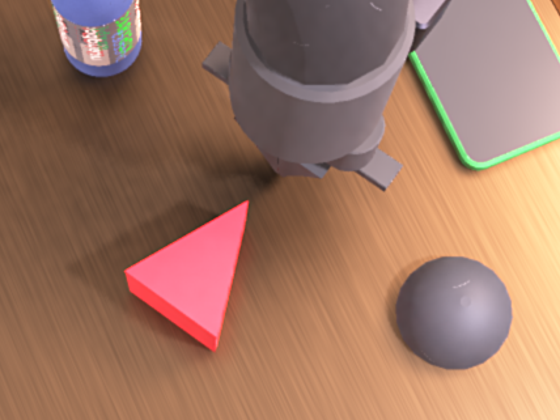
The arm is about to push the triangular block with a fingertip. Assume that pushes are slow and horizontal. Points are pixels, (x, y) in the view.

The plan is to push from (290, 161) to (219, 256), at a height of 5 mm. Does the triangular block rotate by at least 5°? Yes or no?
No
